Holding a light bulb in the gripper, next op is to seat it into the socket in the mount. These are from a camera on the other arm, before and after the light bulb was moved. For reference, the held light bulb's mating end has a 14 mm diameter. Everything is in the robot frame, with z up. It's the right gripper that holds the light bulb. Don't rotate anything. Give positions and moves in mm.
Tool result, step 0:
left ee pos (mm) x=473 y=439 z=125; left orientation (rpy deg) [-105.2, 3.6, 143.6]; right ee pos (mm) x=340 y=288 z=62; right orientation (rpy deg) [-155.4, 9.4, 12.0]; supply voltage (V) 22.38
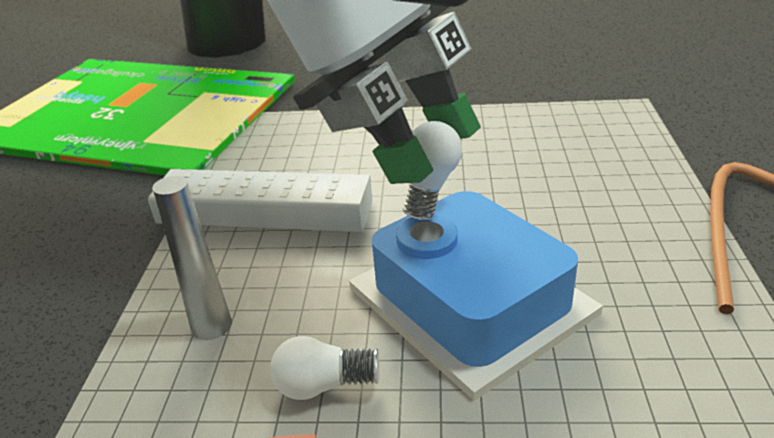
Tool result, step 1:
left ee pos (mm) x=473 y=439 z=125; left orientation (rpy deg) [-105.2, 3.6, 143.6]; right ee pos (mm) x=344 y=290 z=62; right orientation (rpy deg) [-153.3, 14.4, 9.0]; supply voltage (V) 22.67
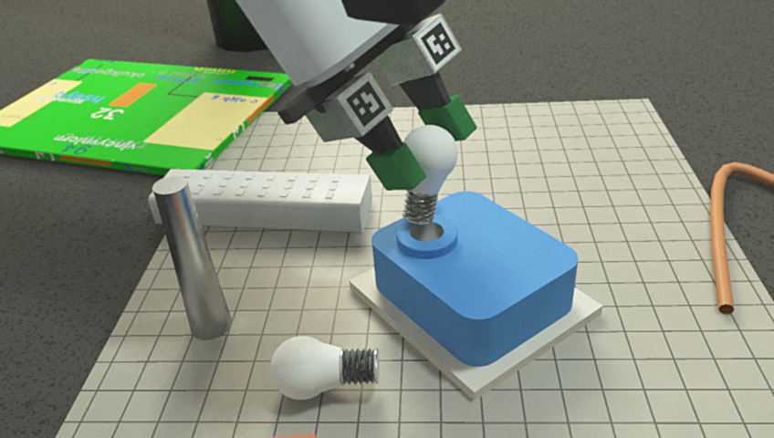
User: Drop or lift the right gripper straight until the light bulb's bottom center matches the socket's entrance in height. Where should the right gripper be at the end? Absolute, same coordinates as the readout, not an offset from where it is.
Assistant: x=344 y=290 z=60
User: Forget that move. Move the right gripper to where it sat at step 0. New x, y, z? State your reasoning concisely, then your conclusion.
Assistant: Now at x=344 y=290 z=62
Move by x=-4 y=-2 z=0
x: 344 - 4 = 340
y: 290 - 2 = 288
z: 62 + 0 = 62
=> x=340 y=288 z=62
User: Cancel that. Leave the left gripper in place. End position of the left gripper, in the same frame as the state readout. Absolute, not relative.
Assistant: x=473 y=439 z=125
